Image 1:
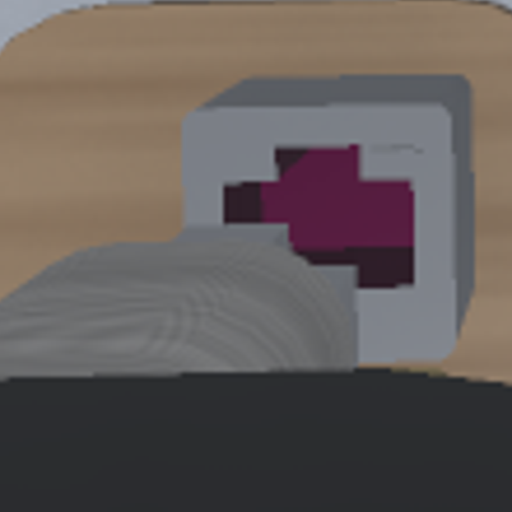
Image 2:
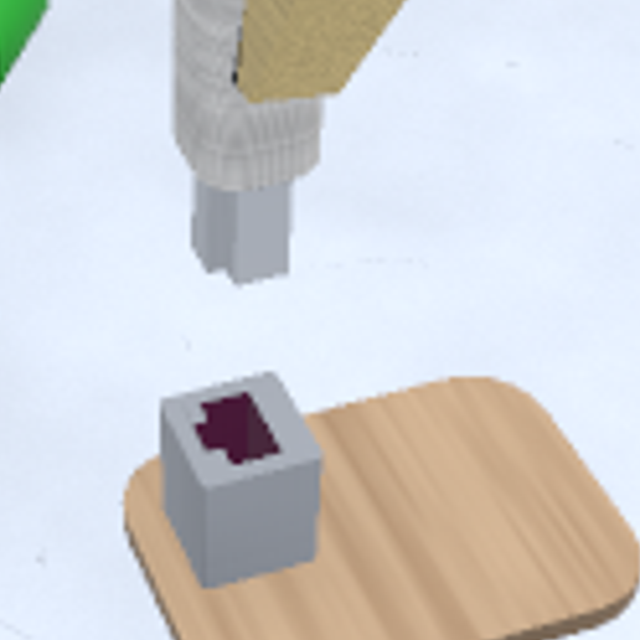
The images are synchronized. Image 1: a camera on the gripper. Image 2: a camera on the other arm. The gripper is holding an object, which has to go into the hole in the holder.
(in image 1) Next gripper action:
It's lined up and straight, so push it straight in.
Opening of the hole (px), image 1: (319, 235)
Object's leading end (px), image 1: (242, 332)
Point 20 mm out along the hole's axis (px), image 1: (270, 297)
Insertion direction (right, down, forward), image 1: [-0.05, -0.02, 1.00]
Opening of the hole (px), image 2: (240, 427)
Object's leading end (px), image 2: (243, 251)
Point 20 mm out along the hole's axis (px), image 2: (242, 310)
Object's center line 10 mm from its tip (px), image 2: (245, 184)
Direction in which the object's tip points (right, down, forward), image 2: [0.04, 0.73, 0.68]
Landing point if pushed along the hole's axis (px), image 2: (239, 428)
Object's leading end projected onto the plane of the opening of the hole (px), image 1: (319, 233)
